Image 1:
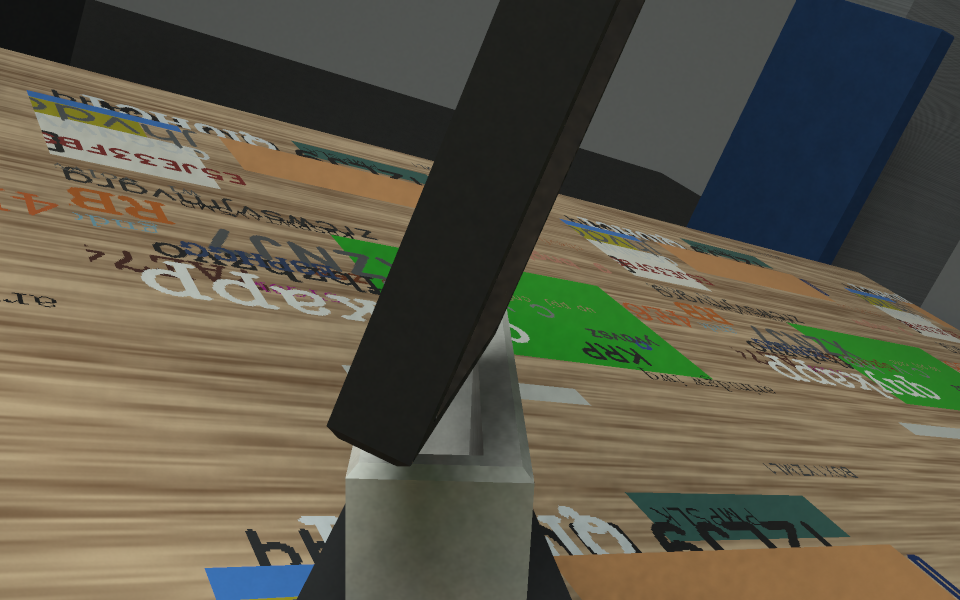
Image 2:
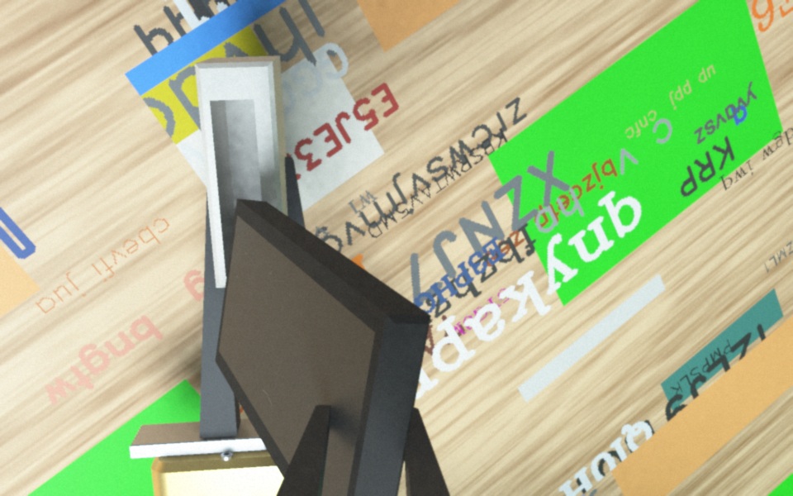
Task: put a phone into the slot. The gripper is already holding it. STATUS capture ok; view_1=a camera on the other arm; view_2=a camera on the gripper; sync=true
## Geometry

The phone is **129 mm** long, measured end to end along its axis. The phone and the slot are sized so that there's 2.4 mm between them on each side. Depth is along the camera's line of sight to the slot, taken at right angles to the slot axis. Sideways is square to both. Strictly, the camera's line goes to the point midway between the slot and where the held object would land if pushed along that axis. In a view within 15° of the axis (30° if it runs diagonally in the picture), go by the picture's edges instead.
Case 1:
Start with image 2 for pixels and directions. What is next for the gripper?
Tilt the phone's back end 18 deg left and 10 deg away from the camera, pivoting on its tip. Twist it 12 deg counterclockwise, as seen from its back end. Move the phone 12.7 mm left and 27.6 mm towards the camera. Then guide it straight in.

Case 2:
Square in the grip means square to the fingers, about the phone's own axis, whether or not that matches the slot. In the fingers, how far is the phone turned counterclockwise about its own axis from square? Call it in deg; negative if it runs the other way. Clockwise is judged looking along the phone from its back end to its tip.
-8

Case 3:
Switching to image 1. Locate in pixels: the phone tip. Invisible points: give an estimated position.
[424, 379]

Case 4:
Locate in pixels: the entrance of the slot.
[435, 369]

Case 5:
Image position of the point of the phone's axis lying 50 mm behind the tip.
[570, 42]

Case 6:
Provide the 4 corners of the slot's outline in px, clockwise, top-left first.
[402, 310], [475, 312], [483, 455], [377, 452]

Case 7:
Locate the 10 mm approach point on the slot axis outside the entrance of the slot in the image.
[437, 315]

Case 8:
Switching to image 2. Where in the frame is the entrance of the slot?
[239, 190]

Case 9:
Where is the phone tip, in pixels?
[239, 281]

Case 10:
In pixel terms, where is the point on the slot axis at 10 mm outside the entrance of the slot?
[235, 196]

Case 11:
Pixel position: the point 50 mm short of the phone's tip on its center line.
[279, 327]

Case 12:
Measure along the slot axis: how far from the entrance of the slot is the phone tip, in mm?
10.8 mm

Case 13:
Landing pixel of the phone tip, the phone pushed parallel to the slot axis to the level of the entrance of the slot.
[242, 271]

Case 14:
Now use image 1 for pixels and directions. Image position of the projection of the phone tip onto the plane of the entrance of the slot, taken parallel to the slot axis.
[422, 448]

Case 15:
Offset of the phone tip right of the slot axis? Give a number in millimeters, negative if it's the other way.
-1.6
